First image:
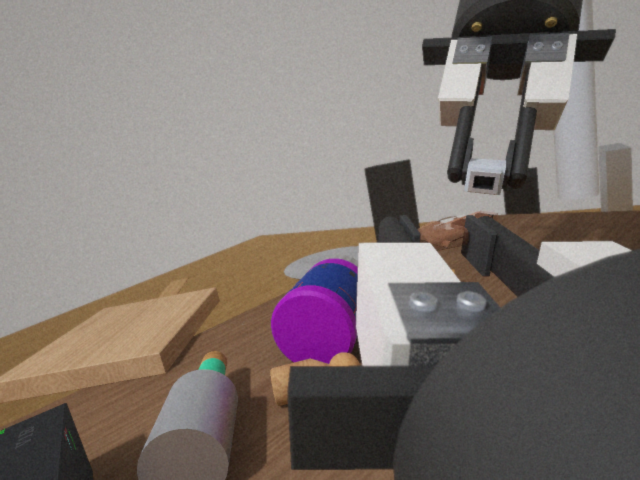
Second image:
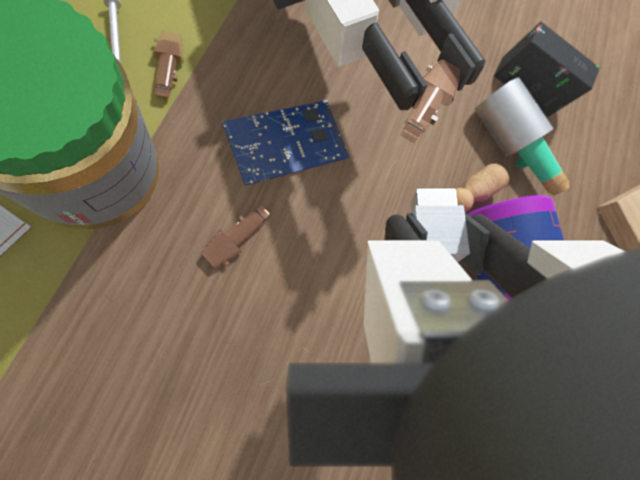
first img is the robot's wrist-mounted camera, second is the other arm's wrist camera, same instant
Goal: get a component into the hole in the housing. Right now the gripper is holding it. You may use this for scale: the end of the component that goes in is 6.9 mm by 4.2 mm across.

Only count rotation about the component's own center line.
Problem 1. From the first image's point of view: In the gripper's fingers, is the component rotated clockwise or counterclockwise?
counterclockwise

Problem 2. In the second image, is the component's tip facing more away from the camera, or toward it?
toward

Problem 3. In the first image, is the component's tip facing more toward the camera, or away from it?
away

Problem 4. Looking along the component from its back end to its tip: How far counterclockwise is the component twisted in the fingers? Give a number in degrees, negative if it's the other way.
10

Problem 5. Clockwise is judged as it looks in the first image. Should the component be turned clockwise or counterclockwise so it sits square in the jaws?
clockwise
